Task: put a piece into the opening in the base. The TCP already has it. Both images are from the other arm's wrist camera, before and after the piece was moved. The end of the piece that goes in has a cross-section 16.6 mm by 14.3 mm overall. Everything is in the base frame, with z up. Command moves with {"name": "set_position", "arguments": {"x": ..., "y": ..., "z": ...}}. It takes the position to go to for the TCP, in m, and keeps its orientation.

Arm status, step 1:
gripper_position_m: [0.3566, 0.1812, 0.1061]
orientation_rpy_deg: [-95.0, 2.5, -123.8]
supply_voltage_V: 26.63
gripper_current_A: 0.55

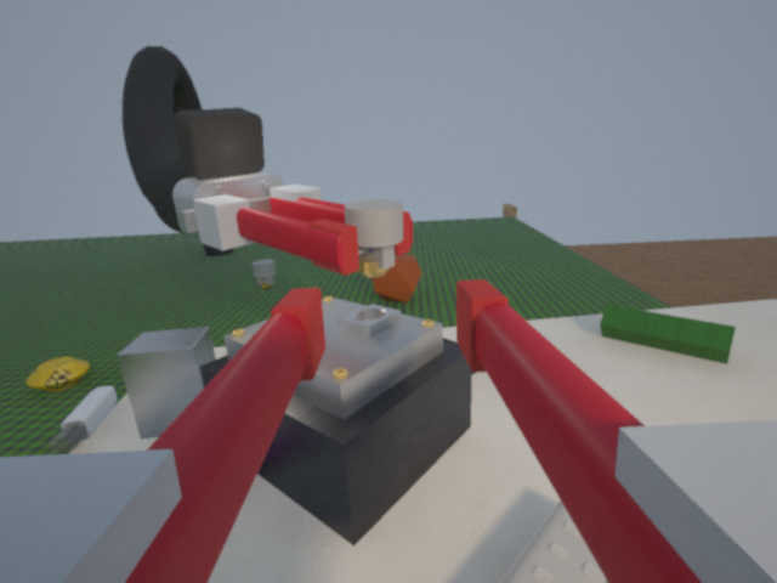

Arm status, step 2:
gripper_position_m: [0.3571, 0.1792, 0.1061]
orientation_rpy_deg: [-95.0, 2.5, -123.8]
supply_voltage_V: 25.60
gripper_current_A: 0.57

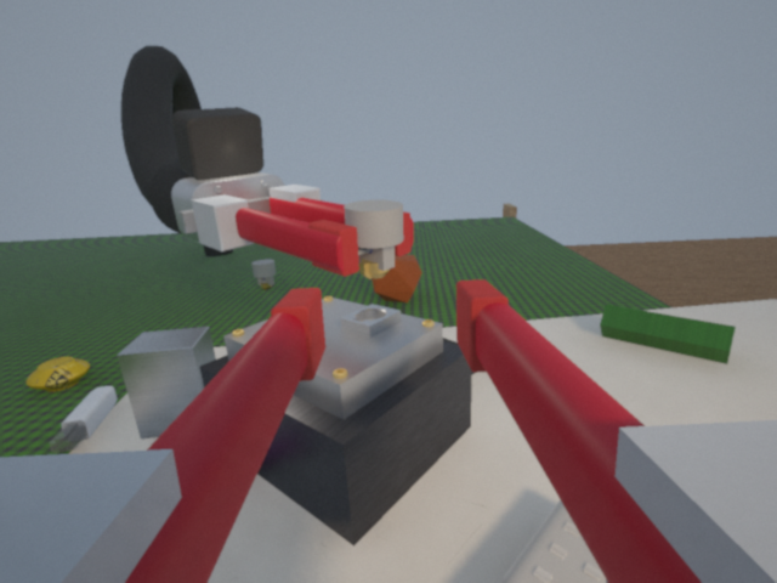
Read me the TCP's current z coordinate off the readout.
0.1061
